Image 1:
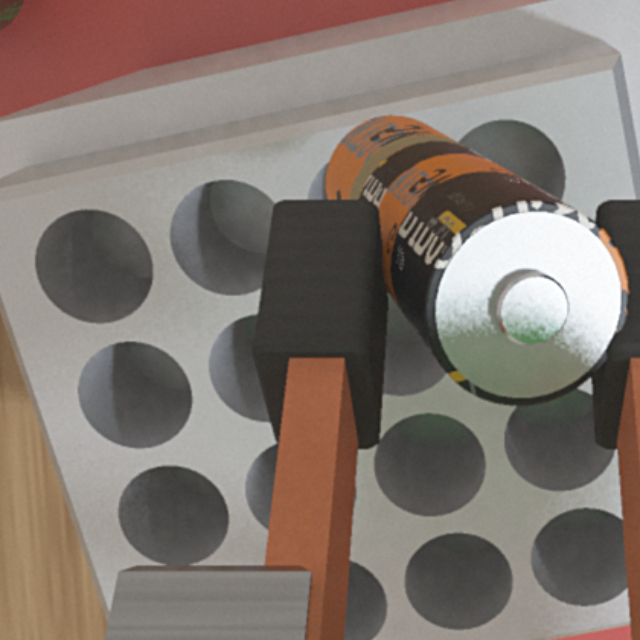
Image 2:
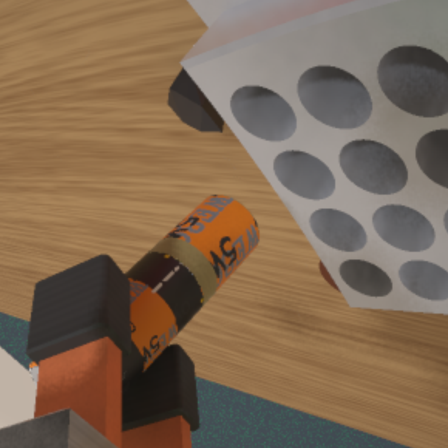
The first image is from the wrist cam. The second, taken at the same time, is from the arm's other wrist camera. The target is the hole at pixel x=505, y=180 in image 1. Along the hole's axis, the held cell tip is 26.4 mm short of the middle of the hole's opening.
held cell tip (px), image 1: [392, 182]
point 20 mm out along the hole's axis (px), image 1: [507, 205]
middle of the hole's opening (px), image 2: [263, 114]
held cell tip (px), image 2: [230, 224]
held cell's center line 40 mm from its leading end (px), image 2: [135, 319]
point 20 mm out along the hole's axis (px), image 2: [231, 163]
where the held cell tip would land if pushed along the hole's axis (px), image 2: [269, 157]
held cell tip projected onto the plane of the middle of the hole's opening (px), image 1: [405, 152]
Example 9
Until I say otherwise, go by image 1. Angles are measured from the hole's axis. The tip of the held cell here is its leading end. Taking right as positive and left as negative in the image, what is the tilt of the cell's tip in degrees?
-15°
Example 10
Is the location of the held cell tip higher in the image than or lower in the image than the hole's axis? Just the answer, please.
higher
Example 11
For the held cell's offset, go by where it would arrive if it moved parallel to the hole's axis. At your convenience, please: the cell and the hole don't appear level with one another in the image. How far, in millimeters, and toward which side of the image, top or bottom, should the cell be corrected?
Toward the bottom, 4.4 mm
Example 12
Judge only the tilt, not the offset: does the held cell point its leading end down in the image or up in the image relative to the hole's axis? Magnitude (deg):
down, 1°
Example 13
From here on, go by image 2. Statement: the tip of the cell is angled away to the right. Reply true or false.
true
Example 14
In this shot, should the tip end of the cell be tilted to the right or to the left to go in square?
It should be tilted to the left.
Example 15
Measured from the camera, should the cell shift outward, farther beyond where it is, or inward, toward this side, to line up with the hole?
Inward
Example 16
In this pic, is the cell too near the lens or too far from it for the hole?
Too far
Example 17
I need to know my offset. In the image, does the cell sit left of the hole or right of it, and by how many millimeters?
Right of it, 7.6 mm
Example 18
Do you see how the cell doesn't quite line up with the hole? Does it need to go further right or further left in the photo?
It needs to go further left.
